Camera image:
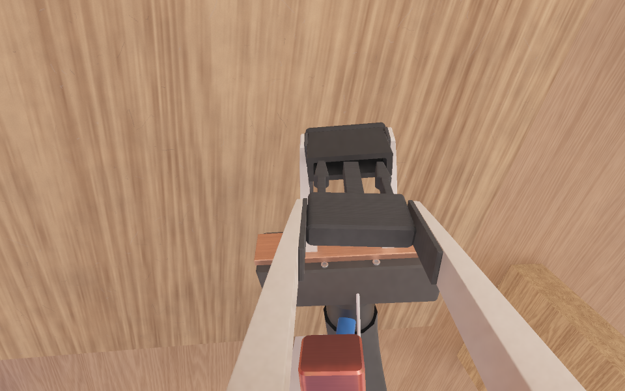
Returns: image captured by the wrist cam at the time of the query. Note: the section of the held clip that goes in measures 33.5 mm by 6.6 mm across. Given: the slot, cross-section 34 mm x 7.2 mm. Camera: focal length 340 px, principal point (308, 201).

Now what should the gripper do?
Twist the held clip 6° counterclockwise, as seen from its tail end. Then guide it straight in.
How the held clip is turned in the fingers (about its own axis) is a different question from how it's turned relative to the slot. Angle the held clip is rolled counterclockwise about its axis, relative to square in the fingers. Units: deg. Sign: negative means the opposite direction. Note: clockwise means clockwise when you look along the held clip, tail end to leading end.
0
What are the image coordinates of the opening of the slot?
(349, 167)
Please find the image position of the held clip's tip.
(350, 167)
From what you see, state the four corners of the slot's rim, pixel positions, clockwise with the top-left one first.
(312, 163), (387, 157), (386, 171), (313, 176)
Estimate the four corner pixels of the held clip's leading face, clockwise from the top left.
(317, 160), (383, 161), (381, 174), (317, 173)
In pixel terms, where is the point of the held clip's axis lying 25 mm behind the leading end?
(354, 197)
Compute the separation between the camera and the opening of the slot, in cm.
16.0 cm
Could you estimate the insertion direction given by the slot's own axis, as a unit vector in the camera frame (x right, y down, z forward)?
[0.03, -0.57, 0.82]
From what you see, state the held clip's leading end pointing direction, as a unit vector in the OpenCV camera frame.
[0.03, -0.56, 0.83]
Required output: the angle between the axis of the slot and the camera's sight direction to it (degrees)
29
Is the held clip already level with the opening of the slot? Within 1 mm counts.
yes
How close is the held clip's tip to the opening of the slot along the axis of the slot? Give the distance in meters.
0.0002 m
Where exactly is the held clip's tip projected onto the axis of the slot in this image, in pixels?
(349, 167)
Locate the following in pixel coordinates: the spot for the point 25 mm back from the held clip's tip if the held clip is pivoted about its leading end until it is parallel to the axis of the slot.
(354, 197)
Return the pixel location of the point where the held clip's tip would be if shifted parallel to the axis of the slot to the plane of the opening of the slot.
(350, 167)
